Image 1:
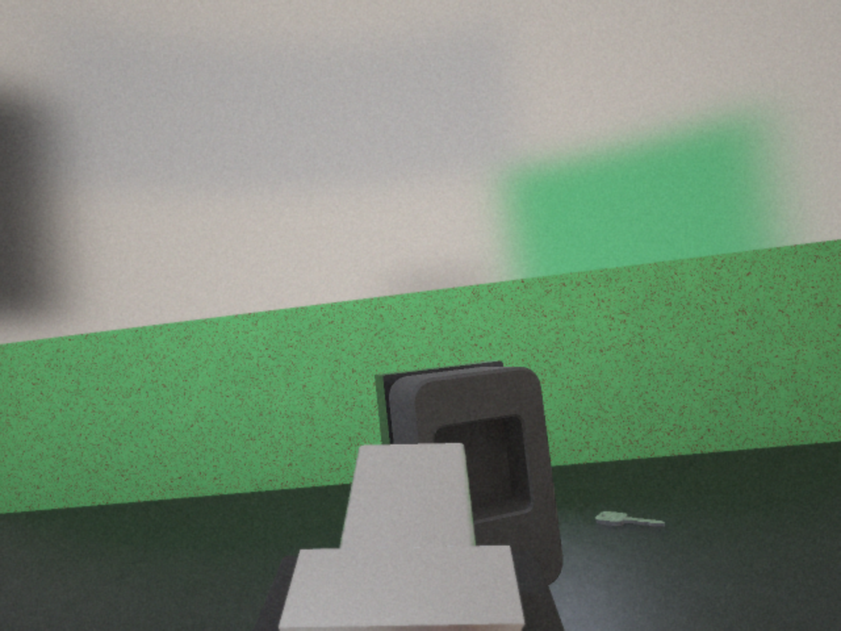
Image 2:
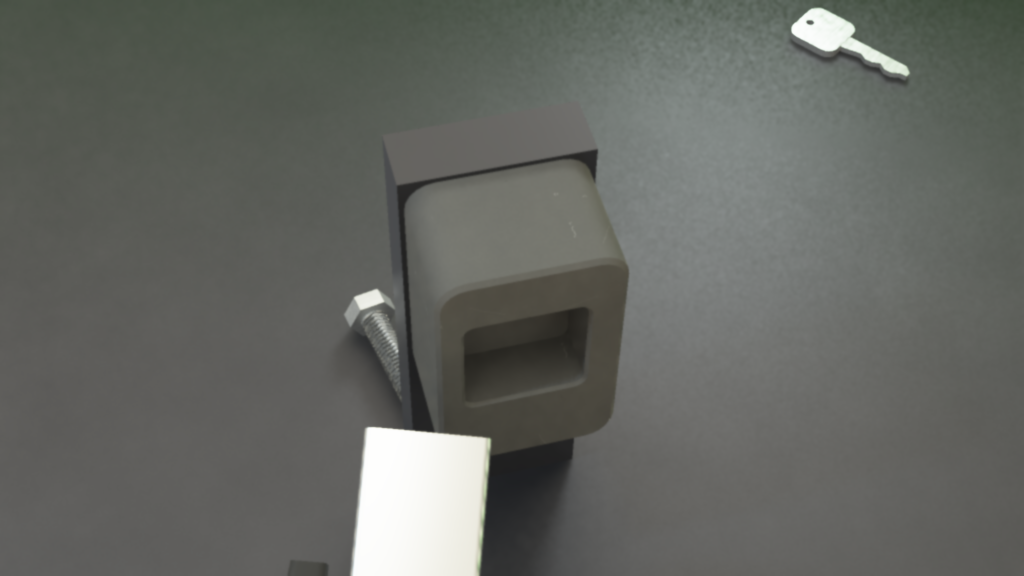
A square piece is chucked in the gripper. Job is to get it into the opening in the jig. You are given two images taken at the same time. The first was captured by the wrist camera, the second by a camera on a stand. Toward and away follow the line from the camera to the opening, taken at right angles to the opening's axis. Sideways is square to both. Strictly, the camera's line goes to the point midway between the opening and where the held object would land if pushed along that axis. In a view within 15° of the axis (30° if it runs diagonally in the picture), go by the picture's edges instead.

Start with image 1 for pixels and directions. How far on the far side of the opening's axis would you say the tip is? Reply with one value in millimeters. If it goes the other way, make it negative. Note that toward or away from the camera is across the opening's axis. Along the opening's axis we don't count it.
-27.7

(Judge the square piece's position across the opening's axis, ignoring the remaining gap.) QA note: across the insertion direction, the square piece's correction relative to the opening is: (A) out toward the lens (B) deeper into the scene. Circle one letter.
B
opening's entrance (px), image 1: (484, 469)
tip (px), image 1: (413, 487)
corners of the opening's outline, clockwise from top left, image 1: (434, 429), (521, 415), (533, 508), (445, 527)
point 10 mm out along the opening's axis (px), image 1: (496, 475)
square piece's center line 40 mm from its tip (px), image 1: (409, 605)
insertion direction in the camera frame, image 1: [-0.27, 0.10, 0.96]
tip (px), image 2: (427, 440)
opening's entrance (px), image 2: (526, 358)
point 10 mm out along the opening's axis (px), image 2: (536, 388)
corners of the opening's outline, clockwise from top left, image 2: (464, 332), (590, 307), (584, 382), (465, 407)
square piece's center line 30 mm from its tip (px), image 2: (416, 560)
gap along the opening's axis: 21.9 mm
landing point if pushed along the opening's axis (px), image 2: (409, 372)
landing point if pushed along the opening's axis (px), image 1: (397, 472)
